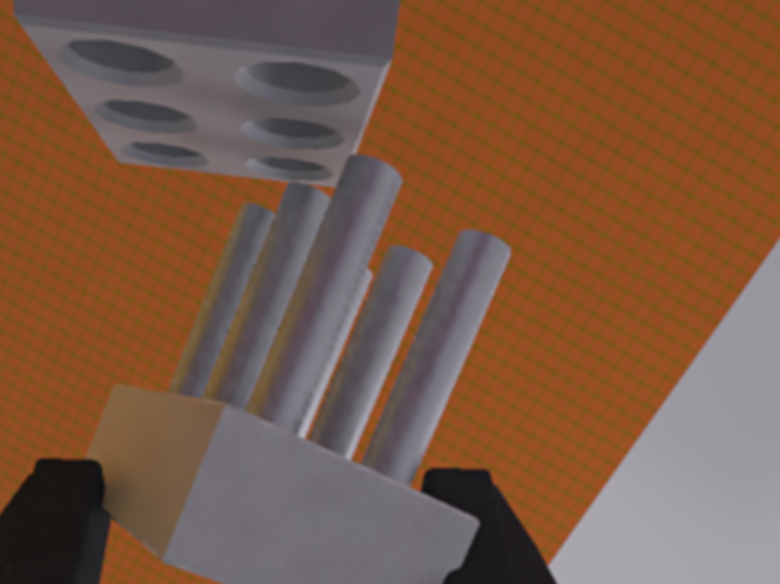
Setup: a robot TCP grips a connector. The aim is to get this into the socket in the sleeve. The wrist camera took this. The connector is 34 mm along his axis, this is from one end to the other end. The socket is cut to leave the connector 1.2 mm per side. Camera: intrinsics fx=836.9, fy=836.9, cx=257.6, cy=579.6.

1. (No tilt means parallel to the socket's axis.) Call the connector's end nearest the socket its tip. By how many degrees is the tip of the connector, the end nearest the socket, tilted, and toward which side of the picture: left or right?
16.2° to the right

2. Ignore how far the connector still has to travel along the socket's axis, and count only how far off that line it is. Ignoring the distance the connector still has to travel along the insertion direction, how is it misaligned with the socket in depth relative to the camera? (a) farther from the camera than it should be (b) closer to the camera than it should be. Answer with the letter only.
a

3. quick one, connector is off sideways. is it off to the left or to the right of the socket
to the right

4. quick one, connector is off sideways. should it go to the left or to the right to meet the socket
to the left

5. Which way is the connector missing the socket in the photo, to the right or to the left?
It's missing it to the right.

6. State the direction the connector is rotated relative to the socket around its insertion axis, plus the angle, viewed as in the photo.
clockwise, 22.4°

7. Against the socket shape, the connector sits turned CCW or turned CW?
CW

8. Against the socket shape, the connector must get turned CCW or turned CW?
CCW

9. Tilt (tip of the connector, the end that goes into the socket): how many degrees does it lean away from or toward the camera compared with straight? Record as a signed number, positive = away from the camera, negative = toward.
7.9°

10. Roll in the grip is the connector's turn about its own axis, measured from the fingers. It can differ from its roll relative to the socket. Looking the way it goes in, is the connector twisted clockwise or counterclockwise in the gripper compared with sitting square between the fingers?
It's twisted clockwise in the gripper.

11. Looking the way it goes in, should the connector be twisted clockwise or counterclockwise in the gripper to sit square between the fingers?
It should be twisted counterclockwise in the gripper.
